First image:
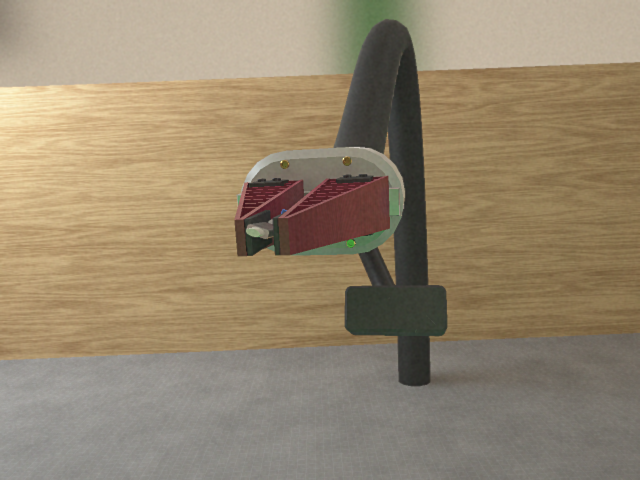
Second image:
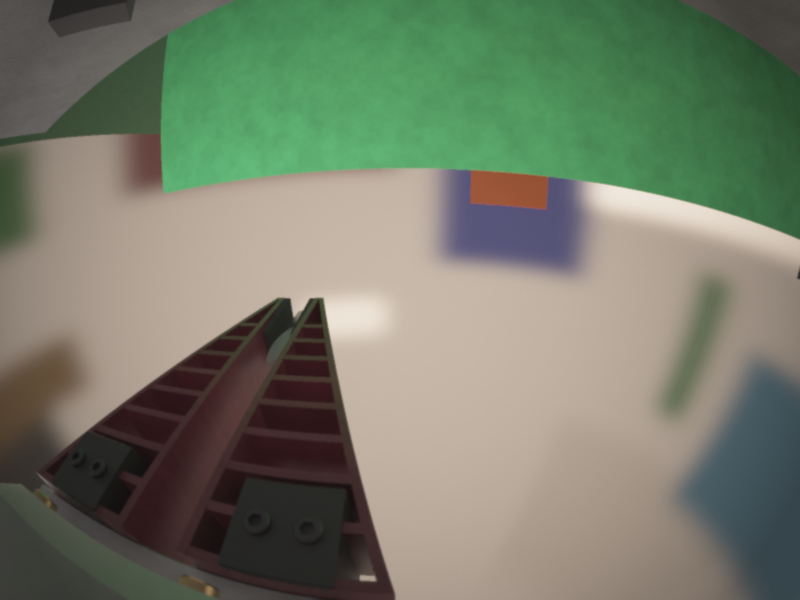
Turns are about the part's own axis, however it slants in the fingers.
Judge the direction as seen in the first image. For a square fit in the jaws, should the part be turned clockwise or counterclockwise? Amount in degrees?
19° counterclockwise
